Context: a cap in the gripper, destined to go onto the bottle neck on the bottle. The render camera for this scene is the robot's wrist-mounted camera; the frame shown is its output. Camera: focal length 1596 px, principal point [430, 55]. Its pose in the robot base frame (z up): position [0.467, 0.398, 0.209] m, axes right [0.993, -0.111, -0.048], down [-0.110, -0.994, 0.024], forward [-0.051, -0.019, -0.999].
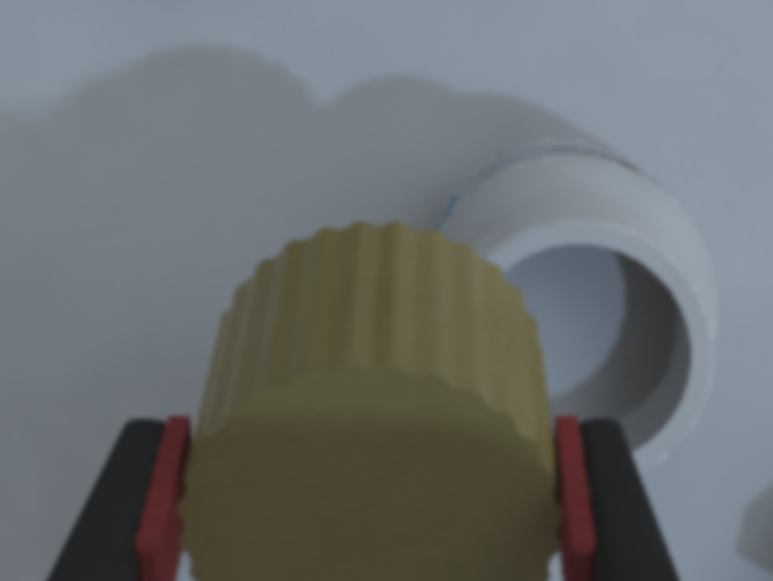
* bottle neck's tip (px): [579, 354]
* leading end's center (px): [378, 366]
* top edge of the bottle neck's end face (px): [579, 224]
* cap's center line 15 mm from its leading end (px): [373, 463]
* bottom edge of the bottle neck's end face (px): [579, 483]
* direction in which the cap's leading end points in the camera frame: [0.00, -0.38, 0.92]

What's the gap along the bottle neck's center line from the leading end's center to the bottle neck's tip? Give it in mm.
Hard to tell from nearly end-on: about 0 to 17 mm. A side view would settle it.
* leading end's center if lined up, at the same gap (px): [582, 367]
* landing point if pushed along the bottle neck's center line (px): [383, 353]

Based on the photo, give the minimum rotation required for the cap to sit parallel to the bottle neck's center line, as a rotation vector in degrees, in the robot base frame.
[-21, 0, 0]

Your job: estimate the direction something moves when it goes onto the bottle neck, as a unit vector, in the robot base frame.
[0.00, 0.00, -1.00]

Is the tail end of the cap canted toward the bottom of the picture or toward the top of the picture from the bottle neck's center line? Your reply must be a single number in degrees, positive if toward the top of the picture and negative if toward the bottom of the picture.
-21

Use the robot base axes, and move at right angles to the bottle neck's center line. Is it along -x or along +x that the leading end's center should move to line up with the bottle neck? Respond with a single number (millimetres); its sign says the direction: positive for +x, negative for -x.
+19.2

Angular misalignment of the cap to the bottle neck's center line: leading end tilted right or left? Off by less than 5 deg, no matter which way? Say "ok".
ok

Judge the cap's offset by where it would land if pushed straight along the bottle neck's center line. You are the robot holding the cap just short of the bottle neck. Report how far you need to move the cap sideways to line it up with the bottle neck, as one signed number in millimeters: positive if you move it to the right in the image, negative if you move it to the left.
+19.3 mm

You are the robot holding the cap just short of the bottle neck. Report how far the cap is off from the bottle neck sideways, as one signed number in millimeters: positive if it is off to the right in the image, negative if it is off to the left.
-19.3 mm
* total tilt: 21 deg
